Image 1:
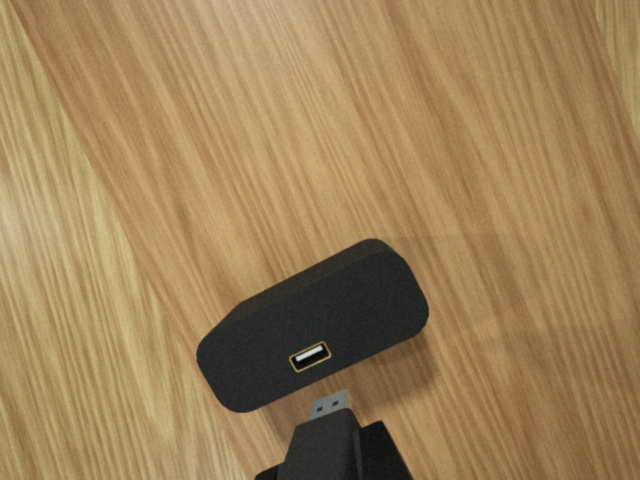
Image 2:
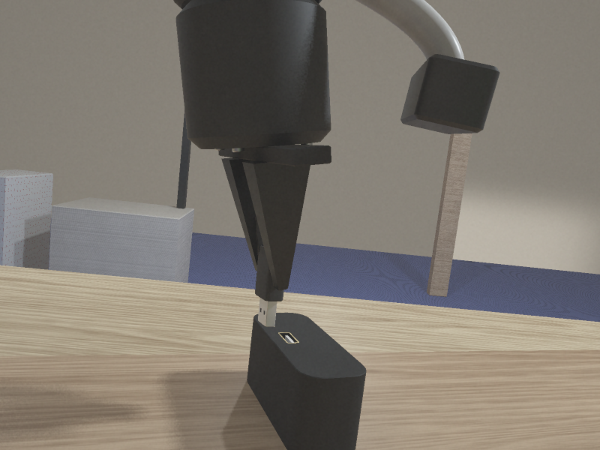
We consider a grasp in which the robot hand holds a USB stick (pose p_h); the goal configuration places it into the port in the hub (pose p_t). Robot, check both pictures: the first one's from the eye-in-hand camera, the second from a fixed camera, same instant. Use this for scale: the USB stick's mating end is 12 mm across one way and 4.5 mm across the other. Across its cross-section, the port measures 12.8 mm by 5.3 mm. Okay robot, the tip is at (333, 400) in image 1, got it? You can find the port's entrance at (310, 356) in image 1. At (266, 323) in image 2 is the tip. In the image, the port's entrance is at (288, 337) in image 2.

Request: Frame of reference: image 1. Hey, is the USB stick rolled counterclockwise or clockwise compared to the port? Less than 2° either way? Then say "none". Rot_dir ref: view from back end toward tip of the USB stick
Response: none
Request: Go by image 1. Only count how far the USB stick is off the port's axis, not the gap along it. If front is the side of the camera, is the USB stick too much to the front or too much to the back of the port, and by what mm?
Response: Too much to the back, 9.3 mm.
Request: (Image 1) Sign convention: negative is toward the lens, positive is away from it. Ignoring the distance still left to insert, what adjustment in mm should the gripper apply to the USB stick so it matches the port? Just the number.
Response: -9.3
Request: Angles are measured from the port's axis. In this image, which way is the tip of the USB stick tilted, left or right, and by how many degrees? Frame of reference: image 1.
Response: Right, 6 degrees
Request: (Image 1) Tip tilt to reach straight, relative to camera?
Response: 3° away from the camera.
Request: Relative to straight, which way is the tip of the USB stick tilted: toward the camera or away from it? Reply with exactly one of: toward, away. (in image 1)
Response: toward
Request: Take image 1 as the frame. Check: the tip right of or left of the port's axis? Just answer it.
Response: Right
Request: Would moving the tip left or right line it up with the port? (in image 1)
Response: Left
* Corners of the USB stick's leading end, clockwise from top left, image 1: (313, 400), (347, 387), (353, 400), (320, 412)
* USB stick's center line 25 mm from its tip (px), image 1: (320, 468)
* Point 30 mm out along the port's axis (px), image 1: (298, 416)
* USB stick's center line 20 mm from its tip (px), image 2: (270, 280)
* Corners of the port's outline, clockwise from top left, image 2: (278, 332), (288, 332), (298, 342), (287, 342)
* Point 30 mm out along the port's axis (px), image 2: (295, 276)
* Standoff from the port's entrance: 7.9 mm
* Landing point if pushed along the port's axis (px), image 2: (264, 340)
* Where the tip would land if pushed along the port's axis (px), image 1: (333, 386)
